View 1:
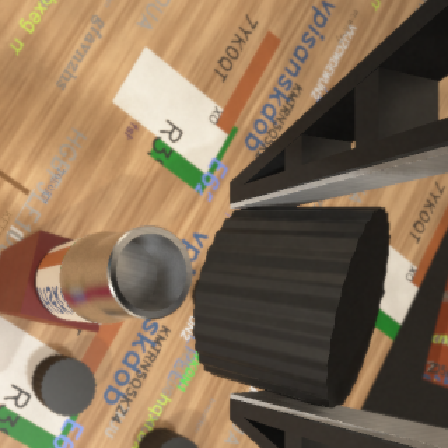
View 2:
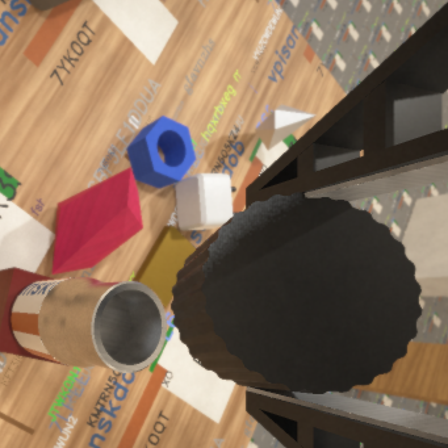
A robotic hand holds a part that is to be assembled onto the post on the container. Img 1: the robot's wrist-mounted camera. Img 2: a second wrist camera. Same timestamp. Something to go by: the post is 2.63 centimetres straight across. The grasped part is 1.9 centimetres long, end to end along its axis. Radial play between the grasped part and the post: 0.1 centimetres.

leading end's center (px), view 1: [234, 293]
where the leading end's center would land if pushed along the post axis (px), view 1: [138, 295]
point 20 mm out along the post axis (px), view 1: [202, 266]
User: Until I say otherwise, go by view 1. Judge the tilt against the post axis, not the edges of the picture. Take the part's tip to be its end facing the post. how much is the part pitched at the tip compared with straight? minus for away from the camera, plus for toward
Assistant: +27°
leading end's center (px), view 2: [252, 306]
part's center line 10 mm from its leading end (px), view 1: [295, 302]
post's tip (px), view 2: [131, 327]
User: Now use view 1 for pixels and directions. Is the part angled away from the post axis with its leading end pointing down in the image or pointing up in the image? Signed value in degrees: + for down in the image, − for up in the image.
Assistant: -12
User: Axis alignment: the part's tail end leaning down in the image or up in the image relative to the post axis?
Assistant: down
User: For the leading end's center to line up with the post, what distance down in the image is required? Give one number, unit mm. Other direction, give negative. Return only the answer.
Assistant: -6
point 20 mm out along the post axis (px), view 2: [185, 332]
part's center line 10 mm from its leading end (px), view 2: [278, 298]
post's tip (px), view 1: [152, 272]
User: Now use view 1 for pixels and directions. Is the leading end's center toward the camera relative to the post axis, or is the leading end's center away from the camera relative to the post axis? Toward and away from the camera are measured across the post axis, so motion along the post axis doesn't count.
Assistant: toward
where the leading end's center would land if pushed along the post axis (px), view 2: [143, 304]
